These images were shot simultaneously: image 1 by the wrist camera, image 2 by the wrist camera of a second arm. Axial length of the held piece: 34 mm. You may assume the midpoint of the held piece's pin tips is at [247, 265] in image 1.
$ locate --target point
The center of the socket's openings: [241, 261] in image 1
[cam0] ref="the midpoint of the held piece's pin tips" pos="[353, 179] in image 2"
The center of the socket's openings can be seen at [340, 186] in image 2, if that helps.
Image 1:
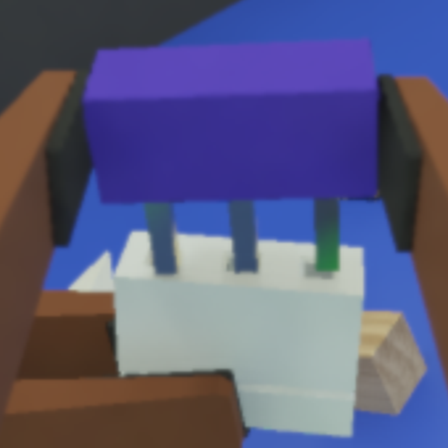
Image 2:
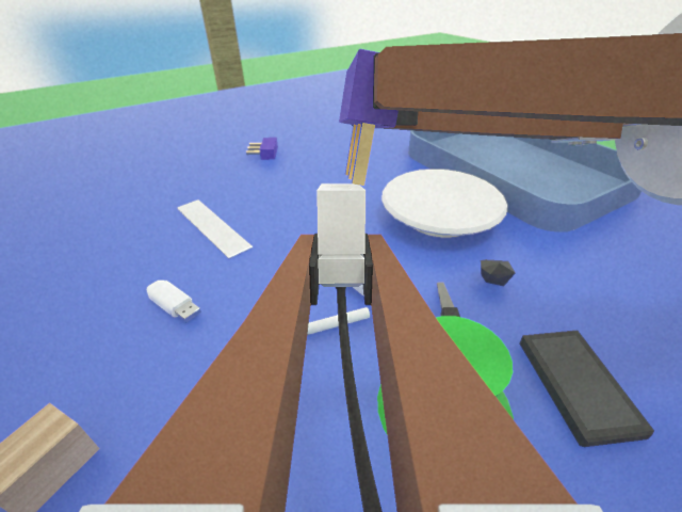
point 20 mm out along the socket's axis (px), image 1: [243, 145]
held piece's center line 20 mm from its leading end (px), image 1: [237, 156]
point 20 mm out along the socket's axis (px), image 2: [340, 121]
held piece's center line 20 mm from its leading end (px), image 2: [364, 114]
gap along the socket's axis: 2.2 mm
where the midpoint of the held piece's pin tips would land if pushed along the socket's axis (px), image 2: [353, 186]
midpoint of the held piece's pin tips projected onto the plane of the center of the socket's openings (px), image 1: [246, 277]

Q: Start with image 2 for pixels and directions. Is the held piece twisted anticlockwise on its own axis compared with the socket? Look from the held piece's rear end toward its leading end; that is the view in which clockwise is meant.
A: yes

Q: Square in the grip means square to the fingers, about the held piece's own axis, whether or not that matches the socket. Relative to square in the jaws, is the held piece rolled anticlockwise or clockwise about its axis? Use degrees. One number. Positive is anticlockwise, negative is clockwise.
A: -2

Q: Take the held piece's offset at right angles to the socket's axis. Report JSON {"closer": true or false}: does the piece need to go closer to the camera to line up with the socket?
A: {"closer": true}

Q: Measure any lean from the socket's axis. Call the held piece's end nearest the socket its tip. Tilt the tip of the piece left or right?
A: Right

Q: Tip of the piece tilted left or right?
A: Left

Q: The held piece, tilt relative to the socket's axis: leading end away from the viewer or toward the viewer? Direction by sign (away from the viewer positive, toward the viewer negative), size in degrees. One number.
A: 4

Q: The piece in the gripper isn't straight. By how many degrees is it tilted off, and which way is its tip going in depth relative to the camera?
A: 4°, tip away from the camera

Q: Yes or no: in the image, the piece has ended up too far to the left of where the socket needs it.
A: No

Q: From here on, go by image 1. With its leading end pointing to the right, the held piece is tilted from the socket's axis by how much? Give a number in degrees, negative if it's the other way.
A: 5

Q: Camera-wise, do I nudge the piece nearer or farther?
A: farther
